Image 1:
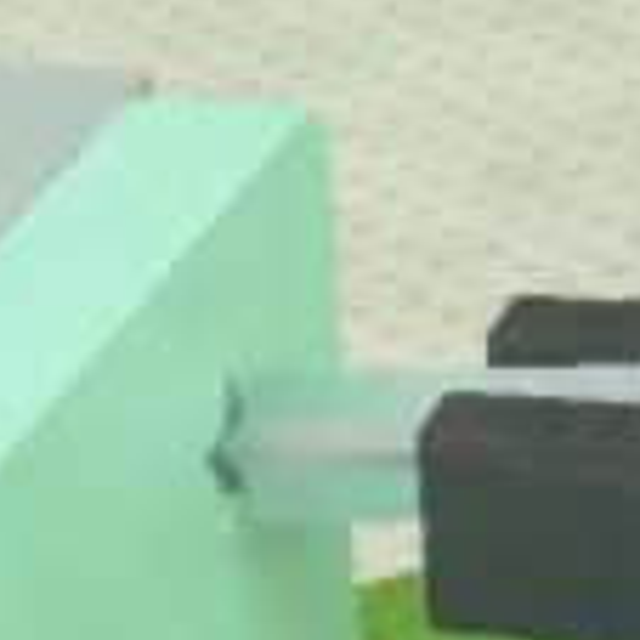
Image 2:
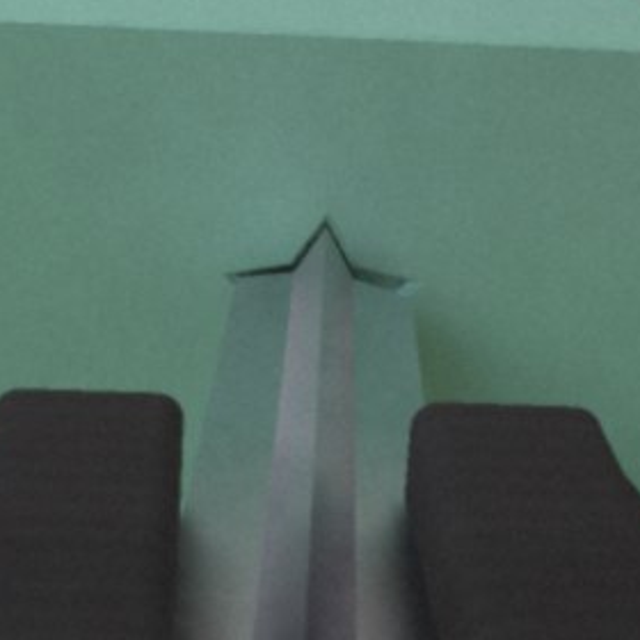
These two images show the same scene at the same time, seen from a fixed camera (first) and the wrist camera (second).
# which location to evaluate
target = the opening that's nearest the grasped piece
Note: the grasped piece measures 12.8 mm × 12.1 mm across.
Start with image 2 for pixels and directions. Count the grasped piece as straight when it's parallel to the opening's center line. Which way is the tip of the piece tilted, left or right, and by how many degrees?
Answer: Right, 6 degrees
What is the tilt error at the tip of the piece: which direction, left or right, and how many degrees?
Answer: Right, 6°
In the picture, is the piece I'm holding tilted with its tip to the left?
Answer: No
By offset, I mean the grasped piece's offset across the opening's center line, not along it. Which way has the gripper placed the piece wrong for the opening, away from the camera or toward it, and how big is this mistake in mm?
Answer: Toward the camera, 1.1 mm.
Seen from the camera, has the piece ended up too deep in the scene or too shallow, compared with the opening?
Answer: Too shallow
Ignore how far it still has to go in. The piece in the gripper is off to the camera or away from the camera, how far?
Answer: To the camera, 1.1 mm.
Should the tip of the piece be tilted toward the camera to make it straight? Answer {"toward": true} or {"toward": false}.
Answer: {"toward": true}
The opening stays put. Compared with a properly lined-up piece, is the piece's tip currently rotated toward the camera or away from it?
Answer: The tip is rotated 10° away from the camera.
